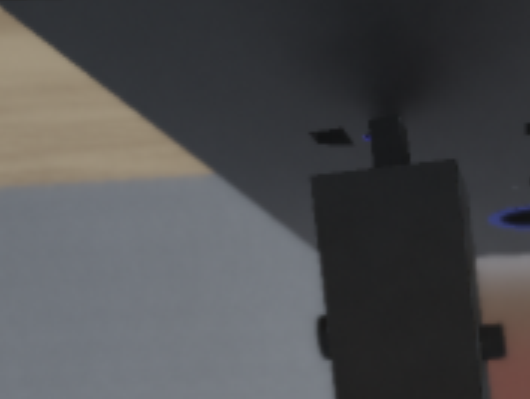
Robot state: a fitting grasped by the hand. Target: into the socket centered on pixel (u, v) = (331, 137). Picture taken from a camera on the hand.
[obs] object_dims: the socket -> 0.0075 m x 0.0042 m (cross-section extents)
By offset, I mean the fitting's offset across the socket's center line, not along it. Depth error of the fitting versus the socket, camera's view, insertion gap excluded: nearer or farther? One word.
nearer
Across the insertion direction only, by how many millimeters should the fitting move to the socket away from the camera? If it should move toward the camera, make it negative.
+8.6 mm
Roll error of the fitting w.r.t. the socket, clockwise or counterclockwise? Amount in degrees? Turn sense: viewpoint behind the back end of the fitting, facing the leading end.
0°
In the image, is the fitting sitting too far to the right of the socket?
Yes
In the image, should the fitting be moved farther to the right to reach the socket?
No
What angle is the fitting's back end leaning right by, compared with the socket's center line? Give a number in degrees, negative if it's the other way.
5
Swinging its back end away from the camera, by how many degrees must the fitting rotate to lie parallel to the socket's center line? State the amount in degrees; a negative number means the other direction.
-2
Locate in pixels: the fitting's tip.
(386, 122)
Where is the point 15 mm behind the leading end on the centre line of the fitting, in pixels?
(402, 255)
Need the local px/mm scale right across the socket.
8.6
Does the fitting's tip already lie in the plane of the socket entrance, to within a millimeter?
Yes
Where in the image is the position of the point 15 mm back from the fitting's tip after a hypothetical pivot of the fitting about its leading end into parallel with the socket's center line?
(391, 255)
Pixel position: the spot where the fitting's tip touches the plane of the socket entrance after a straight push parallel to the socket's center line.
(386, 115)
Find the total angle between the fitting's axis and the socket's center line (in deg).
5
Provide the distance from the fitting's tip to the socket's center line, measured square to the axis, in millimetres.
10.7
